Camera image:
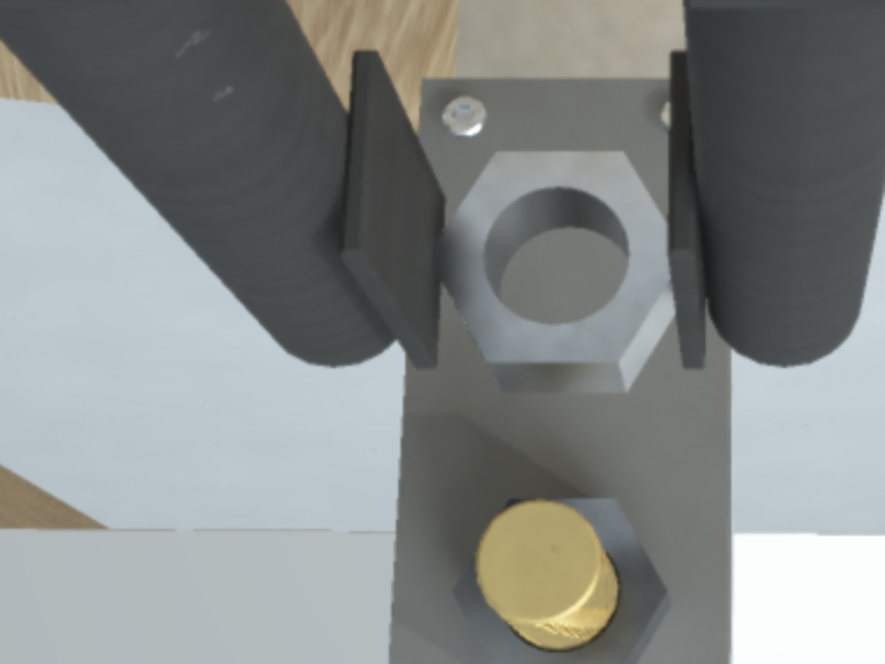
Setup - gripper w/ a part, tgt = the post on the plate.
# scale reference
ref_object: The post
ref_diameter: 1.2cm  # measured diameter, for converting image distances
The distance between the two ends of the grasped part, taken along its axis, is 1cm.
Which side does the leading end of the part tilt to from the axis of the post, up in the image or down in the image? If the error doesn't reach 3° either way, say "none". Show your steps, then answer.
Leading end at (568, 292)
10 mm back along its center line: (556, 255)
If it were straight, that would be at (556, 255)
The difference has a component of 0.0 px up in the image
At about 10.98 px/mm, that's 0.0 / 10.98 = 0.0 mm
Its tail end leans asin(0.0 / 10) = 0° that way
Answer: none

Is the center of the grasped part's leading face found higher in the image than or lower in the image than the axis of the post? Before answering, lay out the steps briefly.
Leading end at (568, 292), post at (538, 560)
Gap along the axis ≈ 8.0 mm
Pushed straight on, it lands at (576, 318)
Its miss has a component of 242.6 px up in the image
Scale that way ≈ 10.35 px/mm
Offset = 242.6 / 10.35 = 23.4 mm
Answer: Higher
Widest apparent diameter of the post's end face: 126 px
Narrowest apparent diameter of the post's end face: 121 px
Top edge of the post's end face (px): (540, 499)
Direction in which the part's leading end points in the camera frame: [0.00, 0.28, 0.96]
